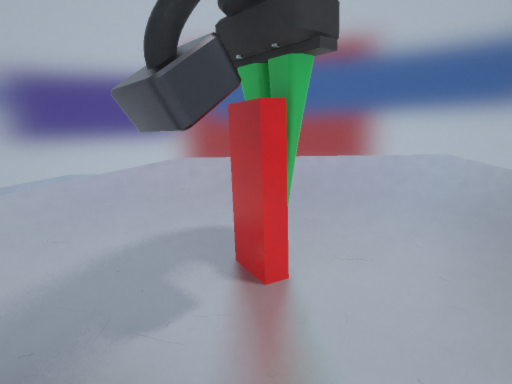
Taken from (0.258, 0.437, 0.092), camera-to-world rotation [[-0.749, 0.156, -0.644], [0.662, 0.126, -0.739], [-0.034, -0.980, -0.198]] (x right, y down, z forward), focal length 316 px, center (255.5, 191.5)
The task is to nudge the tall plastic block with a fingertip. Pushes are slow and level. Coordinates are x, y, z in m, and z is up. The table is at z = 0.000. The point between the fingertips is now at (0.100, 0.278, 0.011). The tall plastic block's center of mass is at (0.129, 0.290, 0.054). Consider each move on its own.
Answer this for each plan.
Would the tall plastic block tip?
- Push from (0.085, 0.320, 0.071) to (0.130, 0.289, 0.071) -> Yes.
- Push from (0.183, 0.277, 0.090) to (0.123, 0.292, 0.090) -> Yes.
